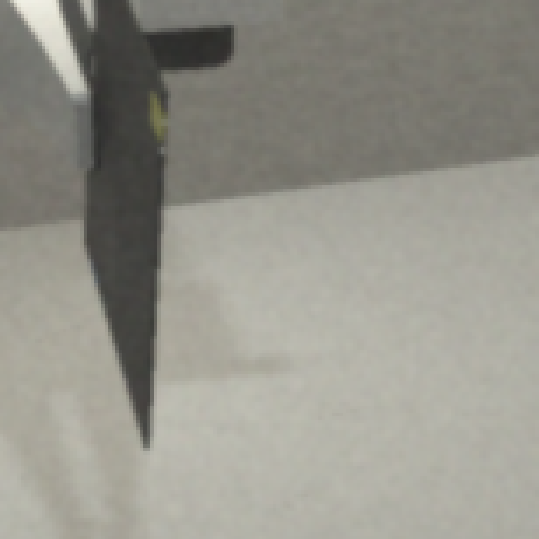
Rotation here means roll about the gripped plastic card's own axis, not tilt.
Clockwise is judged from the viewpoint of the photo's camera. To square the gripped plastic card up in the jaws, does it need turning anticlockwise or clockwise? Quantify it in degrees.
anticlockwise, 5°
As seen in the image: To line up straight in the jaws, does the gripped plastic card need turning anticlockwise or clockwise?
anticlockwise
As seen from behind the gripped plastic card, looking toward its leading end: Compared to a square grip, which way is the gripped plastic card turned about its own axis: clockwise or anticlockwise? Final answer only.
anticlockwise
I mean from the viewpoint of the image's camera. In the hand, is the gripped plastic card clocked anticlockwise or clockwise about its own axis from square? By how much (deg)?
clockwise, 5°
